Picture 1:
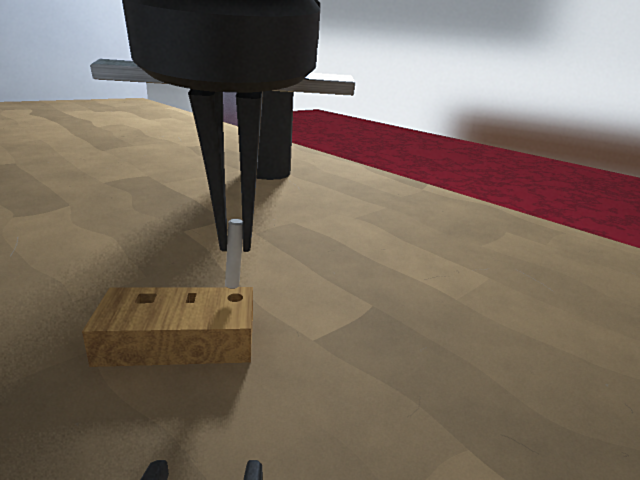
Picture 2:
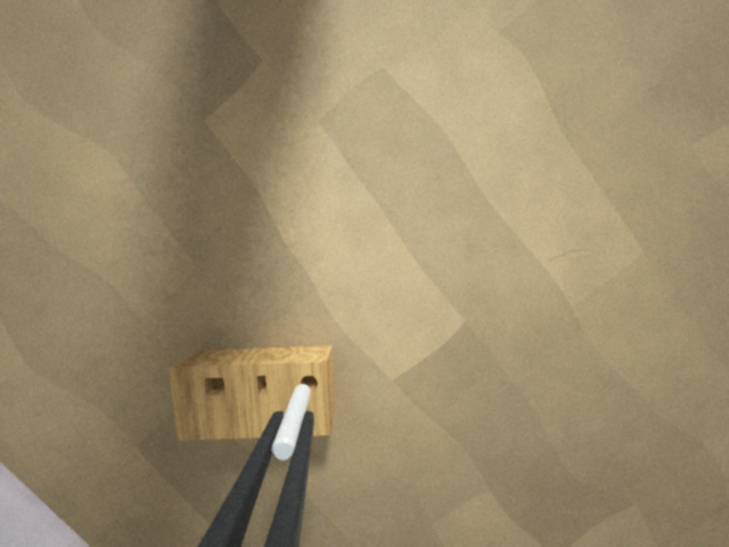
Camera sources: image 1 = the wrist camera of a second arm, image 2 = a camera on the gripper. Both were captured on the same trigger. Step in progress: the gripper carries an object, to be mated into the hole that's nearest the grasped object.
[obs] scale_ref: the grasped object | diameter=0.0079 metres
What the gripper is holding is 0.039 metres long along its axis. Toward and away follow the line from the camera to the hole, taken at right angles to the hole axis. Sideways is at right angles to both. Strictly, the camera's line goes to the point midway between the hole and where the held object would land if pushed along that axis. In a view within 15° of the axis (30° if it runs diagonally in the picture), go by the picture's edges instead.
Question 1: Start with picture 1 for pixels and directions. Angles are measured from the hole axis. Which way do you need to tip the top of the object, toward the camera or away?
toward
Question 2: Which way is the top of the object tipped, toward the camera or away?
away
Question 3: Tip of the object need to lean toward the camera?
No
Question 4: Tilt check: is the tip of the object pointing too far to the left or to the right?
left
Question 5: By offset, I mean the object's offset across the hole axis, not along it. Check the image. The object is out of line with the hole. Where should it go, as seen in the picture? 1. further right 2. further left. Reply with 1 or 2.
1
